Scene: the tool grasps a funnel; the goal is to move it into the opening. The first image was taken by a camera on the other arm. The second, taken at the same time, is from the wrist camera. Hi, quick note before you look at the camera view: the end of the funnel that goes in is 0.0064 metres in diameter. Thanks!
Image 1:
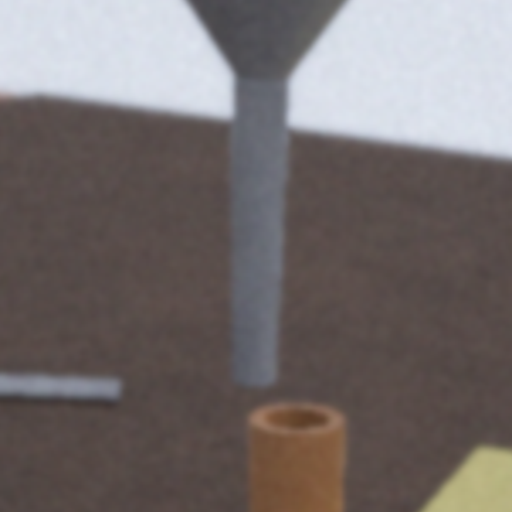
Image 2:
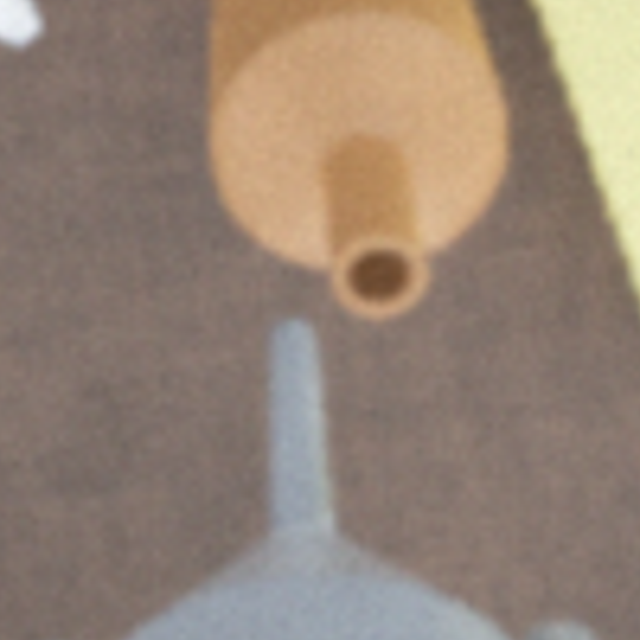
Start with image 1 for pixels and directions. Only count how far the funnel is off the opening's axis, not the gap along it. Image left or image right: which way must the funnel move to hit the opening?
Image right
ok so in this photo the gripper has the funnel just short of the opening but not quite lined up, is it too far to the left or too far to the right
too far to the left
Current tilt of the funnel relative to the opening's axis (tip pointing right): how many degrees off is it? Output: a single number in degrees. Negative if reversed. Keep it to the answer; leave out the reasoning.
-1
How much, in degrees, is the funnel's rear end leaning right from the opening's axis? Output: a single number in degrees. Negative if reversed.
1
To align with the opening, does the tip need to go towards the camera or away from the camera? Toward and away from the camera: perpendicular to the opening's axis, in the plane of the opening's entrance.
away
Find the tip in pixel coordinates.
[253, 379]
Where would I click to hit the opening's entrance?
[297, 418]
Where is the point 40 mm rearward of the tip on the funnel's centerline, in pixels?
[263, 30]
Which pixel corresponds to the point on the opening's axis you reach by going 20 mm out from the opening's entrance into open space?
[300, 260]
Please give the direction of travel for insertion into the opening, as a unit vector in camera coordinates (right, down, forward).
[-0.04, 0.94, 0.33]
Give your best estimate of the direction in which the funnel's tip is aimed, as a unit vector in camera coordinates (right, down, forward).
[-0.06, 0.93, 0.35]
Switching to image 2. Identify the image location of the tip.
[292, 337]
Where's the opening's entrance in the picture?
[380, 276]
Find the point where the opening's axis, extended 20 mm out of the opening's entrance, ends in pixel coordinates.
[394, 374]
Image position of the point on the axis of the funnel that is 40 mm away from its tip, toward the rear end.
[304, 576]
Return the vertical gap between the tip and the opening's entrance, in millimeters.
8 mm
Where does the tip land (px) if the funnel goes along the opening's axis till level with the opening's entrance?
[289, 299]
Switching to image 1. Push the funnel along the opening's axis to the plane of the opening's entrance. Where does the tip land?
[253, 444]
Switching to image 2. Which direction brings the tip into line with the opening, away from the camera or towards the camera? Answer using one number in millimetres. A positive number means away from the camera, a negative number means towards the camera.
-2
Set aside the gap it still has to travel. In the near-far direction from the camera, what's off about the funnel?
It's too far from the camera.
